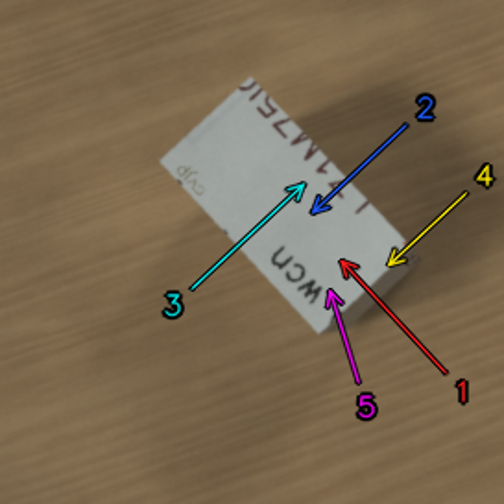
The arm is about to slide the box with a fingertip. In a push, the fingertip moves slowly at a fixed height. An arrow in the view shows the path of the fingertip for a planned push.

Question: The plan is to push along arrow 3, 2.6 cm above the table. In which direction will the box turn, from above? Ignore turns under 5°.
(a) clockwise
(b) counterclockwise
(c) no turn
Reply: a
